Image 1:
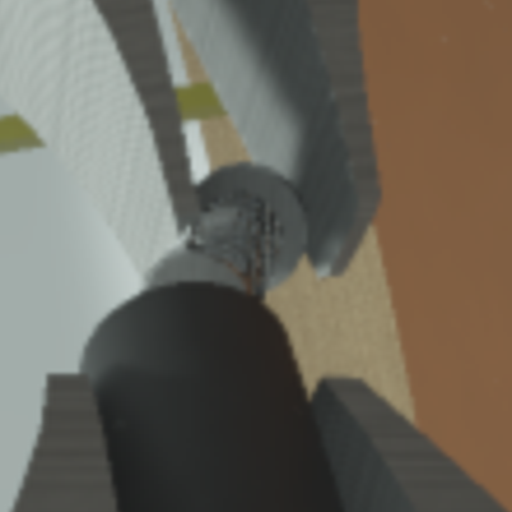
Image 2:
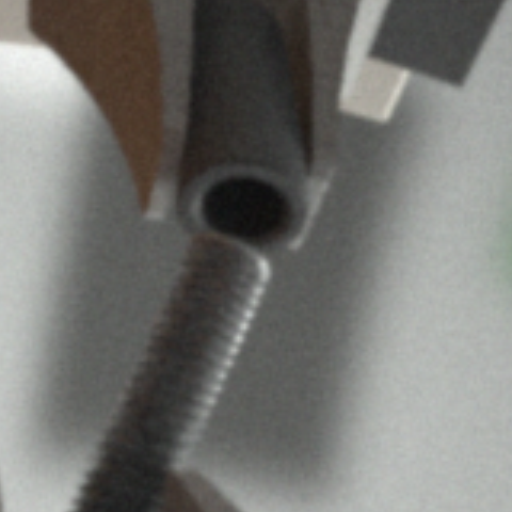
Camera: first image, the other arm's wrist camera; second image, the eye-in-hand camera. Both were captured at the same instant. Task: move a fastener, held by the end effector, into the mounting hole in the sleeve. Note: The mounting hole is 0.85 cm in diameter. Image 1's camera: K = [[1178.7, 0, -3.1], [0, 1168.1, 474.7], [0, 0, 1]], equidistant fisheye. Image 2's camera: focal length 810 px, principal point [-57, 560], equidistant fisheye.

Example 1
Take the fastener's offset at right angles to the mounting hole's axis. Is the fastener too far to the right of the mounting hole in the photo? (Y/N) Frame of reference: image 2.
N

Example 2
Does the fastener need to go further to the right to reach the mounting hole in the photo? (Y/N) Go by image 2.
Y

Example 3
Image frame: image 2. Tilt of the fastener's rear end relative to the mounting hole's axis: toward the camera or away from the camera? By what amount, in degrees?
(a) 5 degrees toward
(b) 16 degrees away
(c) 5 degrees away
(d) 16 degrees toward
b

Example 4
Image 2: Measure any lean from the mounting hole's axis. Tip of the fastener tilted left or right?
Right

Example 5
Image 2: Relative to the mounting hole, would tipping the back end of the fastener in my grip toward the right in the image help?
Yes
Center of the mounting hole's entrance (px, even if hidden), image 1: [186, 367]
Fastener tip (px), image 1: [196, 309]
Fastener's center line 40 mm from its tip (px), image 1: [245, 224]
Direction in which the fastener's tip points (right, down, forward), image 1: [-0.28, 0.34, -0.90]
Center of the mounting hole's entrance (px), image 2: [243, 212]
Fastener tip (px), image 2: [229, 256]
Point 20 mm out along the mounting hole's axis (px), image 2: [246, 381]
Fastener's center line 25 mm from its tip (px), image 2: [118, 502]
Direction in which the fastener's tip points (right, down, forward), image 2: [0.44, -0.90, -0.04]
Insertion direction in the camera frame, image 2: [0.19, -0.92, 0.34]
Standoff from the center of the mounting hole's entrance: 6.3 mm
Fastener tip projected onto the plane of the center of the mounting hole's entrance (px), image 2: [228, 209]
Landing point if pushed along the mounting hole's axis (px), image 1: [209, 367]
